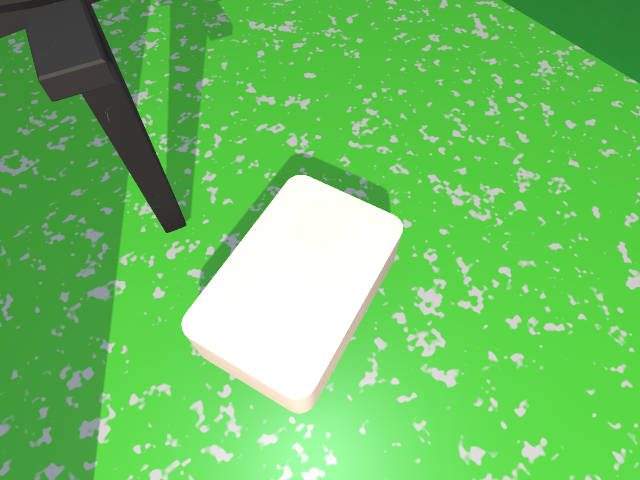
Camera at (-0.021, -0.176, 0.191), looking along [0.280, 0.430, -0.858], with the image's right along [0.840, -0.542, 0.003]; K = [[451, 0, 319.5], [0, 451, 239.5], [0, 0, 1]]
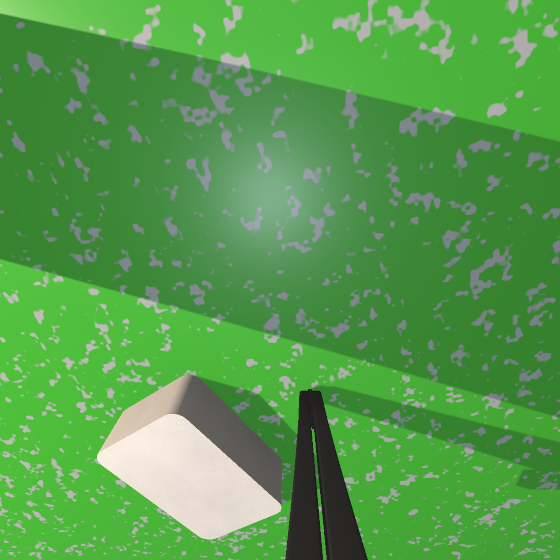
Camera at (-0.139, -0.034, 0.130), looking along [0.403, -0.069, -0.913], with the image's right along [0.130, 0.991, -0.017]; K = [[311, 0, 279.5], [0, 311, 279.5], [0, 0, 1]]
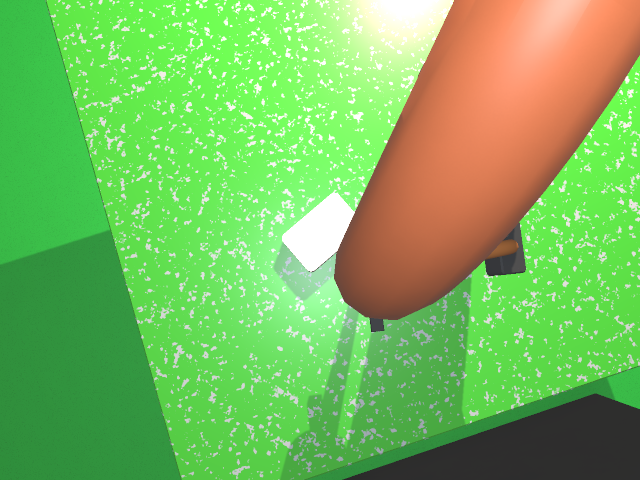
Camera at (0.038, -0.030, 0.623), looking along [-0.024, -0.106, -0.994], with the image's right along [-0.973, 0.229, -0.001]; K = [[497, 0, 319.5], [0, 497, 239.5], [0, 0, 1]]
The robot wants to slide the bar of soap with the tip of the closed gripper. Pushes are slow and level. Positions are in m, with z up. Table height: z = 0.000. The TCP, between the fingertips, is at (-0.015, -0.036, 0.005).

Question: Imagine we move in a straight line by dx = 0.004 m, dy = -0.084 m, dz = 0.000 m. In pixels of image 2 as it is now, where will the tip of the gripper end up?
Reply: (157, 414)

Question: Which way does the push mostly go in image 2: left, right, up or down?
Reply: left

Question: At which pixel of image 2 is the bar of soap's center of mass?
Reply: (199, 461)

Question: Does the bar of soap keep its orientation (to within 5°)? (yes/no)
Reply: no
